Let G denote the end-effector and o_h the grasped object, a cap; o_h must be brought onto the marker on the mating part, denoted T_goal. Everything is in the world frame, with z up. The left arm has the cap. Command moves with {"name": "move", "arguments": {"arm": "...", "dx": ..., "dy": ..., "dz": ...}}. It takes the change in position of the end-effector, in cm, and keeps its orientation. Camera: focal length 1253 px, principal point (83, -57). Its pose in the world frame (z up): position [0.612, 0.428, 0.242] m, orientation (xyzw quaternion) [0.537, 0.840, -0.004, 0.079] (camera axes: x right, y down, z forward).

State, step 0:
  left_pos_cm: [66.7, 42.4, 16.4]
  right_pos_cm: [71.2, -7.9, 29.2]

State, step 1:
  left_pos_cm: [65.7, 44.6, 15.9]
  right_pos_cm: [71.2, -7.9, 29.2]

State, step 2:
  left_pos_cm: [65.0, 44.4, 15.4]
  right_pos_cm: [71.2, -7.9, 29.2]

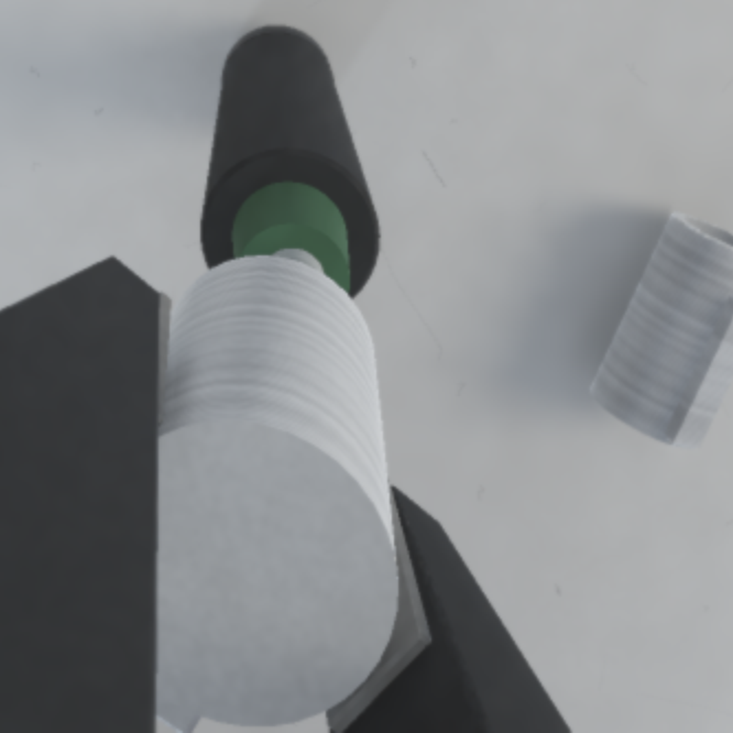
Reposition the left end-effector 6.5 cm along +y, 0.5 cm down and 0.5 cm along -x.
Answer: {"name": "move", "arguments": {"arm": "left", "dx": -0.5, "dy": 6.5, "dz": -0.5}}
